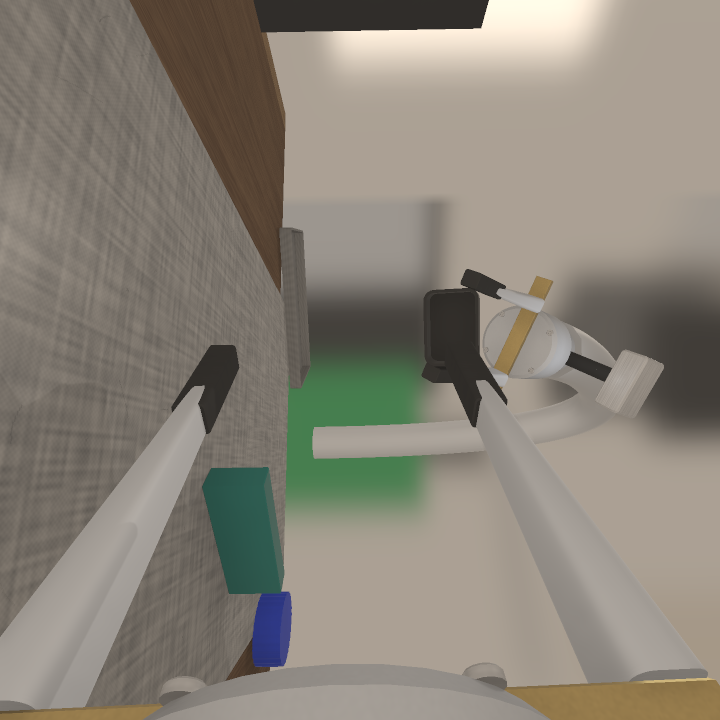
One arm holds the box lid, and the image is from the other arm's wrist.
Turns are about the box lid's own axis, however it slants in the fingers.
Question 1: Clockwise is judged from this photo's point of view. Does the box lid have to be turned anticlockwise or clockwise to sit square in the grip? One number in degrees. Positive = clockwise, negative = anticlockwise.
23.7
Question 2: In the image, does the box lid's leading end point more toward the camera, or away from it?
Toward
